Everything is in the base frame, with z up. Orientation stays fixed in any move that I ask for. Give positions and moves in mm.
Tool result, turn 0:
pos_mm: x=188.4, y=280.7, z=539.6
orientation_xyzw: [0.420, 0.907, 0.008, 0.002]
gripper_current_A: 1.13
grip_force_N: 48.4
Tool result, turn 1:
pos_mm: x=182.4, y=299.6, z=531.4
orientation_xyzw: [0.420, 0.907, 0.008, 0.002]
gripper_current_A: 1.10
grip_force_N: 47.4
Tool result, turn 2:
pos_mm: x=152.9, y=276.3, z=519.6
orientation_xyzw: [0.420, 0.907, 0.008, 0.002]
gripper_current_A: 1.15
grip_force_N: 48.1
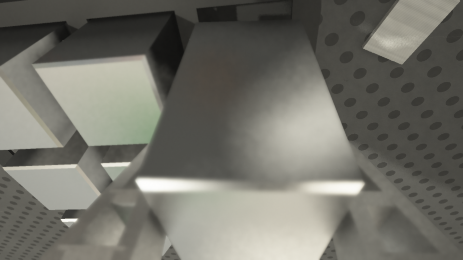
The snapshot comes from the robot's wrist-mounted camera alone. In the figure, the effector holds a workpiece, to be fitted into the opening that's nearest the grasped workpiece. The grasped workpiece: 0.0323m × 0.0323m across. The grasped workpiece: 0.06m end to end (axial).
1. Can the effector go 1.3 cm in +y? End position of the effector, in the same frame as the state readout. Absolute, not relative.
x=152.9, y=289.3, z=519.6
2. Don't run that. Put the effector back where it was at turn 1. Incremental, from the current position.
x=29.5, y=23.3, z=11.8
